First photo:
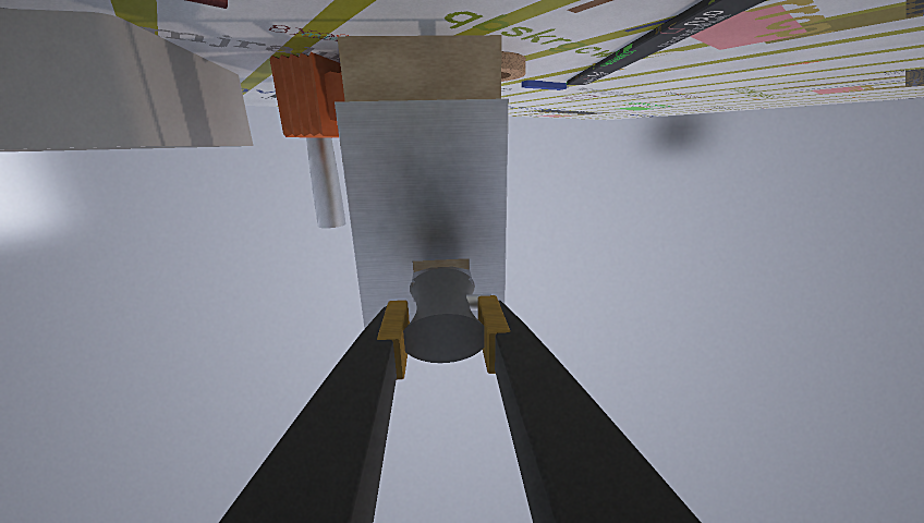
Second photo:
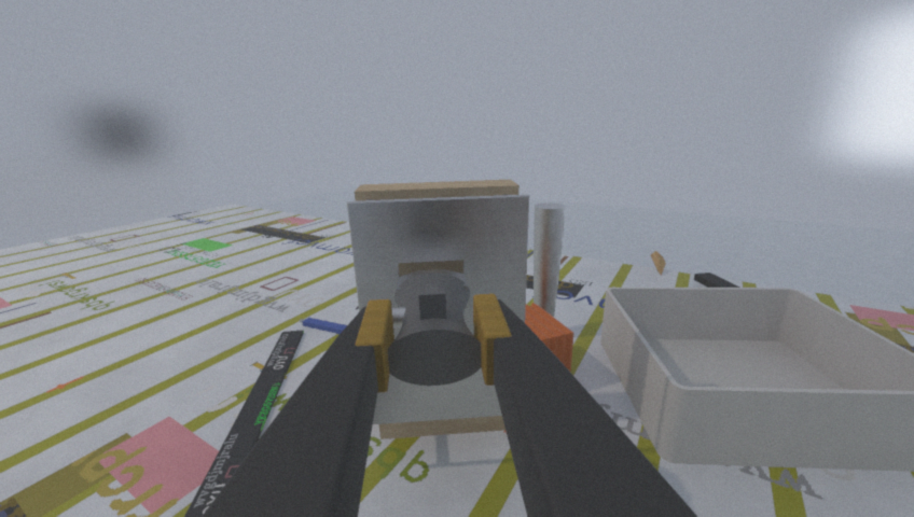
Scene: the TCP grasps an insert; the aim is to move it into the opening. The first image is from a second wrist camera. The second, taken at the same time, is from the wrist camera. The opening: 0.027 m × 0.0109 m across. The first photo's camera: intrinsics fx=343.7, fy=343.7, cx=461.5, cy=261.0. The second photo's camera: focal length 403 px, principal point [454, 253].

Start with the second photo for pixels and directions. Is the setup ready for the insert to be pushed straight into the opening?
Yes. It's lined up and straight, so slide it straight in.
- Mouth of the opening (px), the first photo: [441, 270]
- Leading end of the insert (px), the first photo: [441, 270]
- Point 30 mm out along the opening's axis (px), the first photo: [442, 296]
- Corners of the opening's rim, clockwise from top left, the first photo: [412, 261], [469, 258], [469, 279], [414, 282]
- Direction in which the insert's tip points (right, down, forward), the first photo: [-0.07, -0.32, 0.94]
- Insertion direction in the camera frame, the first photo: [-0.07, -0.32, 0.94]
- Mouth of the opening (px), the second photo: [431, 273]
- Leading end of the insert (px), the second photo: [431, 274]
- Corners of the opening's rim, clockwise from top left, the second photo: [397, 263], [463, 260], [464, 284], [399, 287]
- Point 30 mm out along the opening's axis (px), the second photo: [432, 306]
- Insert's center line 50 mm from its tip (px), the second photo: [434, 336]
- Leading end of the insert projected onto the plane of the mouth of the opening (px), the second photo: [431, 273]
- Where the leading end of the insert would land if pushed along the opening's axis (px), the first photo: [441, 270]

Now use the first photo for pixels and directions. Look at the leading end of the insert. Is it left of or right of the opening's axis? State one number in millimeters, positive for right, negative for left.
0
